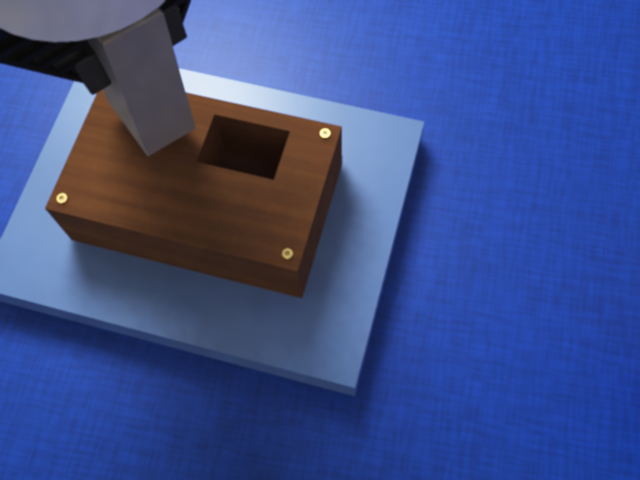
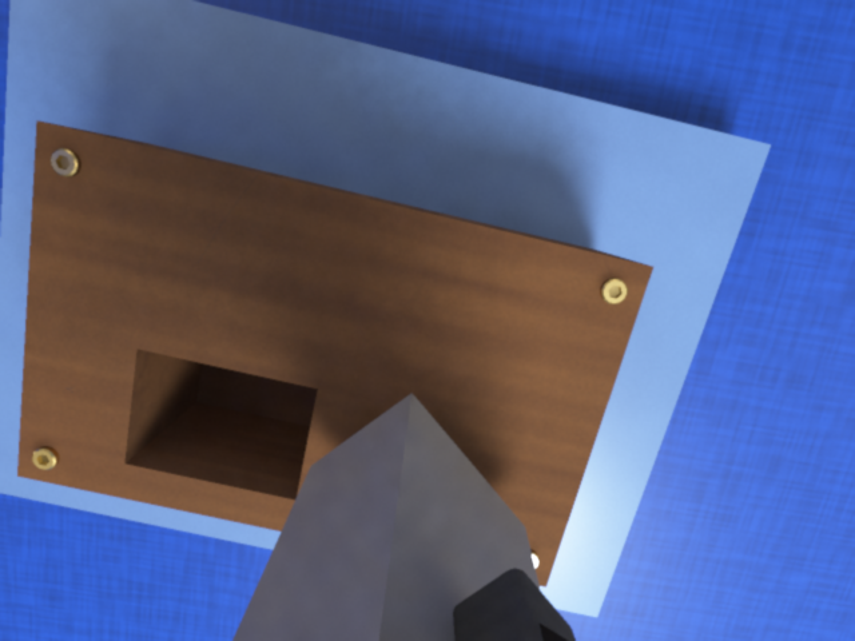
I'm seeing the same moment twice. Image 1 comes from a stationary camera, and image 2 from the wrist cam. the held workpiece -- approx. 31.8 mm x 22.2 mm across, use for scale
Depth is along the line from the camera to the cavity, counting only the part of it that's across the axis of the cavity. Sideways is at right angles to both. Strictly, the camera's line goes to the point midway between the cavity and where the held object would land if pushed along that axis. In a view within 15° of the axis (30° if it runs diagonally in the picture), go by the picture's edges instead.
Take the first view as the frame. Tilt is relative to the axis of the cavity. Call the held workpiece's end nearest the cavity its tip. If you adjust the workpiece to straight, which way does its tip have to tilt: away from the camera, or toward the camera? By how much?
Away from the camera, 2 degrees
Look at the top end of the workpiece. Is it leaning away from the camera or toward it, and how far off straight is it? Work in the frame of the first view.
Away from the camera, 2 degrees
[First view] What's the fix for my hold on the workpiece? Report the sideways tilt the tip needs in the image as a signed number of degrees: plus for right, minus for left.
2°
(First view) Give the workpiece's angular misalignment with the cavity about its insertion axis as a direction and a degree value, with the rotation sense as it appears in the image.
clockwise 39 deg
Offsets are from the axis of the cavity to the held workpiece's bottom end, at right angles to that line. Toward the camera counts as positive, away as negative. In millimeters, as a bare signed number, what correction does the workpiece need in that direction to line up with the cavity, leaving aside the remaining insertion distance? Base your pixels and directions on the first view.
22.6
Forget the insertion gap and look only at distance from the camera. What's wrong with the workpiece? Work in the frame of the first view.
Too far from the camera.
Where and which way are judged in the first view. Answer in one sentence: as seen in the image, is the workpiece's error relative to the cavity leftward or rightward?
Its error is leftward.
